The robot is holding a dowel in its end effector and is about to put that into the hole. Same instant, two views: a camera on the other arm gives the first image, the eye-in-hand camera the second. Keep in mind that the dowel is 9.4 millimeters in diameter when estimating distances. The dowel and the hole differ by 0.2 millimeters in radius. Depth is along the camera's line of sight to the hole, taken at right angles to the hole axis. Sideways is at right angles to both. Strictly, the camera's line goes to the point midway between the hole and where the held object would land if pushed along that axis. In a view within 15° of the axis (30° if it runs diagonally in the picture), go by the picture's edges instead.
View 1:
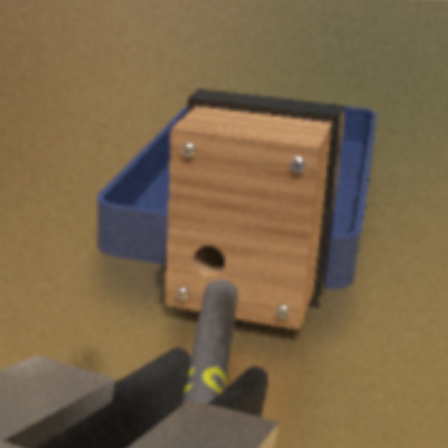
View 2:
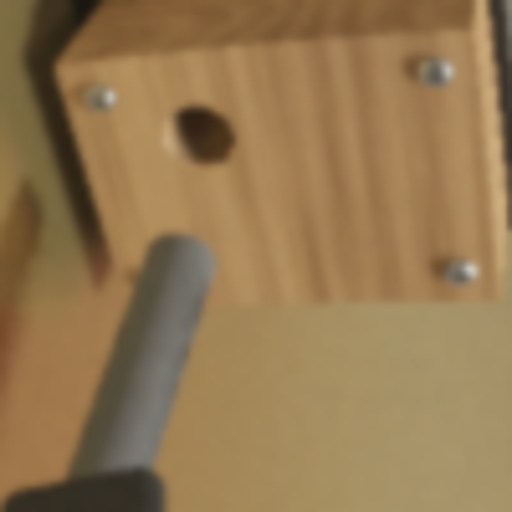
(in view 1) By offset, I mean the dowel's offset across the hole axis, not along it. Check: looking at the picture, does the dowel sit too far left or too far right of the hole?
Too far right
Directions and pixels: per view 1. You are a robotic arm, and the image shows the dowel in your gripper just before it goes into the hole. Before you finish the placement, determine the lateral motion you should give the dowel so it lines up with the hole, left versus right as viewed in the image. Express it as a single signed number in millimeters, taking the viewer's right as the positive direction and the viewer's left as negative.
-7.9 mm
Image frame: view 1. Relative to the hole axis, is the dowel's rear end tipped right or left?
Right
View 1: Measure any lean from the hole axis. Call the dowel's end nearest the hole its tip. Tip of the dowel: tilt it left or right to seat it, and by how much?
Right by 11°
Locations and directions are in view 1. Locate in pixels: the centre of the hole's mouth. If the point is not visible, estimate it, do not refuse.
[209, 260]
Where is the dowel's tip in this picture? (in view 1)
[221, 293]
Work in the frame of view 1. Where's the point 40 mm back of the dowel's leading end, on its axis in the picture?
[206, 382]
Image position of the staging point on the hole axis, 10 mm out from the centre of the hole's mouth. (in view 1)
[199, 275]
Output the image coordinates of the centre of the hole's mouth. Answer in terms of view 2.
[198, 136]
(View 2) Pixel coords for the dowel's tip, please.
[181, 258]
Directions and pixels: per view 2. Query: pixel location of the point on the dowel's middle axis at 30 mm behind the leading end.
[121, 435]
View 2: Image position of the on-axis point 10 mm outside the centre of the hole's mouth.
[181, 171]
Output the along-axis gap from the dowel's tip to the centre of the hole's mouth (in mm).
18.1 mm
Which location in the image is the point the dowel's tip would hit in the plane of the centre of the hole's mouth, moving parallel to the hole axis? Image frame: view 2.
[212, 189]
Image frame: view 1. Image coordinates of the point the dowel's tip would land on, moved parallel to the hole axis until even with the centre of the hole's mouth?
[237, 265]
